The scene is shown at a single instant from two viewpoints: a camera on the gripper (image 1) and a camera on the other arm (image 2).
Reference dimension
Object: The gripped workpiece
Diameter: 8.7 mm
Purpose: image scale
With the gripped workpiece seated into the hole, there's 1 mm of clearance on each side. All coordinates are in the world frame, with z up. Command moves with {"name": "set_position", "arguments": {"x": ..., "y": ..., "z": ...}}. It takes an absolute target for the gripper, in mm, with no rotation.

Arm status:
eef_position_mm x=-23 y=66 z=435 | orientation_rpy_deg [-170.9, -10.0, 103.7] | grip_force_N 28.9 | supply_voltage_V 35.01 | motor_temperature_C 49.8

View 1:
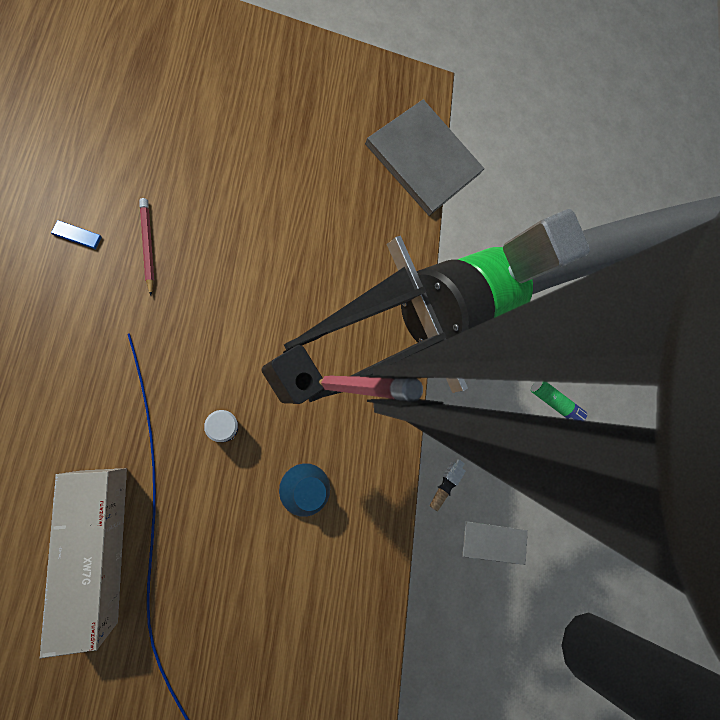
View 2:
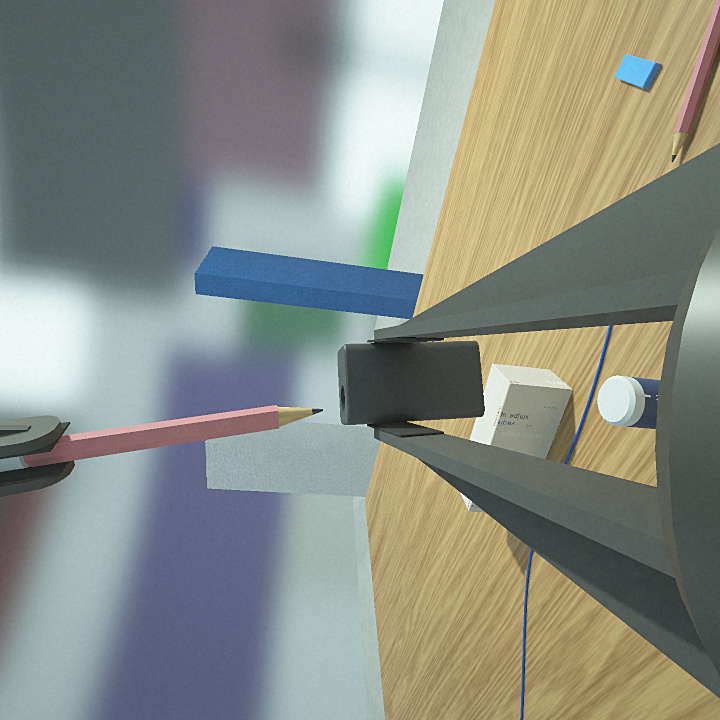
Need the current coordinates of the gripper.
x=-23 y=66 z=435
